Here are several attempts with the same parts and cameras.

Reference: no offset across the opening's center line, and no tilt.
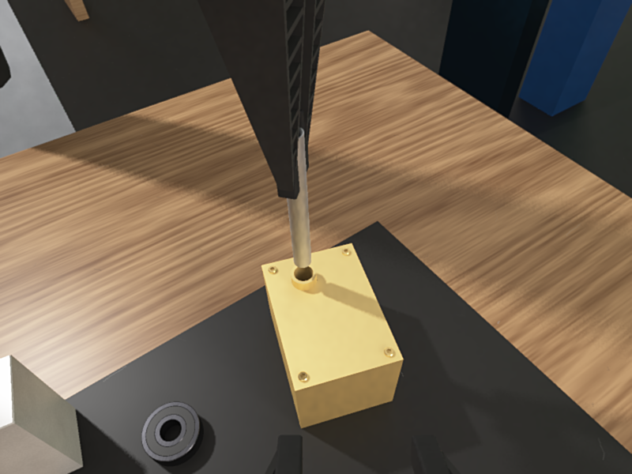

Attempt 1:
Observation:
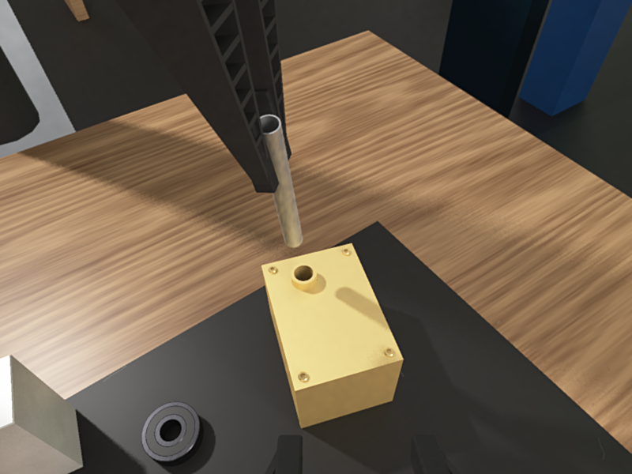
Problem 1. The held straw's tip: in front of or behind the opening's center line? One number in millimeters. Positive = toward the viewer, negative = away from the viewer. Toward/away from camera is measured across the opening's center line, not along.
-3.7
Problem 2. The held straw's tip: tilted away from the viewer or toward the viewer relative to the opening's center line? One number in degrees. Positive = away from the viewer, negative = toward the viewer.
10
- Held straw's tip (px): [293, 239]
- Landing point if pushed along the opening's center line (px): [296, 268]

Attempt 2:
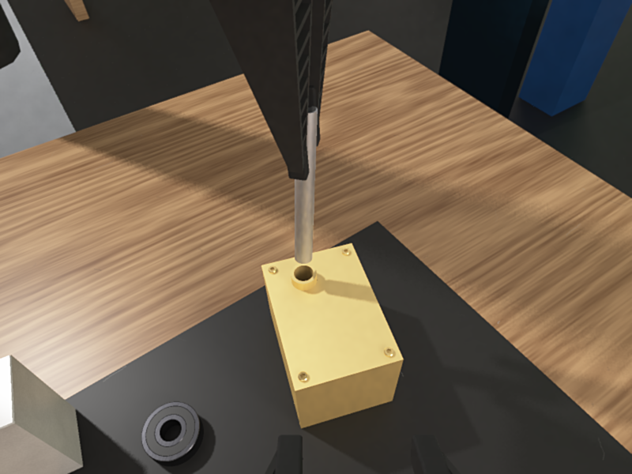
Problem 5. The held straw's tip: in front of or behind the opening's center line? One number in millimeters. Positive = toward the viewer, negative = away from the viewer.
-1.8
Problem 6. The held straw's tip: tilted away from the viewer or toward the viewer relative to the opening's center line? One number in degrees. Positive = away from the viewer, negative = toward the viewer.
-11
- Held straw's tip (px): [303, 258]
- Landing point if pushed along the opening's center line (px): [304, 270]

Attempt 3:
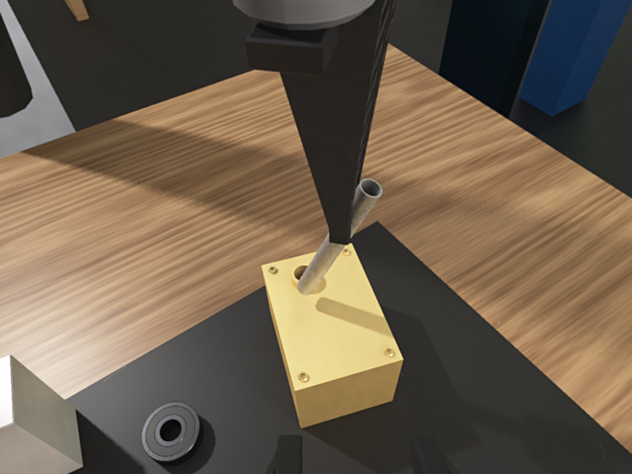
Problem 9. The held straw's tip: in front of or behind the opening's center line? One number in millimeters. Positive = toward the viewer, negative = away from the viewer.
12.2
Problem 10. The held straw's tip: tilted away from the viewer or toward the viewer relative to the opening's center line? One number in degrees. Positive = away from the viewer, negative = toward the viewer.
7
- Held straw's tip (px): [305, 287]
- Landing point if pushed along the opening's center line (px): [305, 291]

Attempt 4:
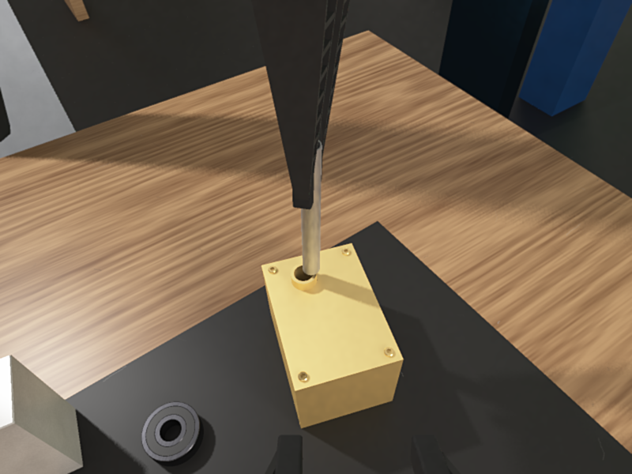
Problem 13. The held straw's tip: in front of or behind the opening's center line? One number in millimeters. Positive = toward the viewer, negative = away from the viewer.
-1.8
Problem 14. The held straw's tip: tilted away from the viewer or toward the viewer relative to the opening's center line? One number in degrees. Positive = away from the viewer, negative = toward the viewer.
-2
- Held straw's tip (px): [311, 268]
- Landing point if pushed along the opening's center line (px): [311, 269]

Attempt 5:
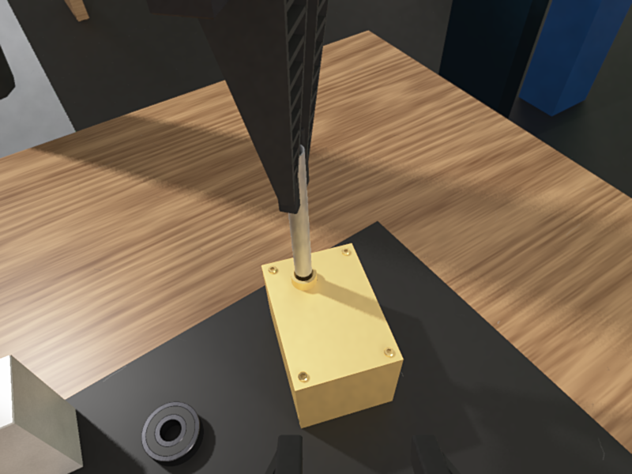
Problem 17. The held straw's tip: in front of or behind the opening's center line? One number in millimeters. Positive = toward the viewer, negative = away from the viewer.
0.0
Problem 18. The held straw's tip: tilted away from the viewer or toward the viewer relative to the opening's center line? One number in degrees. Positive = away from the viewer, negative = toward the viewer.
1
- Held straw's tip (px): [303, 269]
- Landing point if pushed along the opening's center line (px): [303, 273]

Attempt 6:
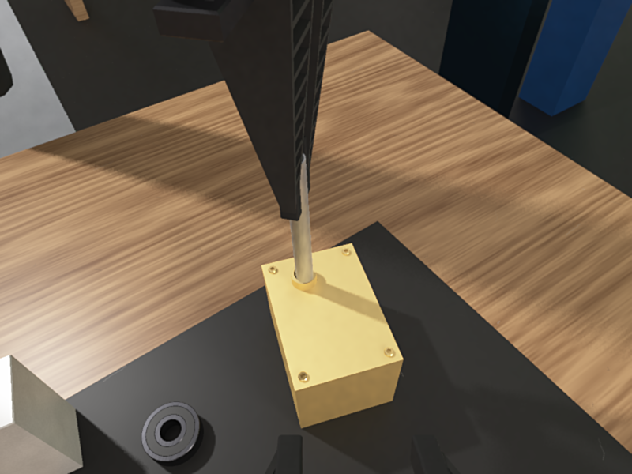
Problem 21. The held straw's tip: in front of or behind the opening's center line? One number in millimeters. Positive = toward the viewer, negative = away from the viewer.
2.0
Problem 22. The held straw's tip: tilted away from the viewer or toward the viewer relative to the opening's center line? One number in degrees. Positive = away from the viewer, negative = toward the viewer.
0
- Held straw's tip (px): [304, 275]
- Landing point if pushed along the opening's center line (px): [304, 275]
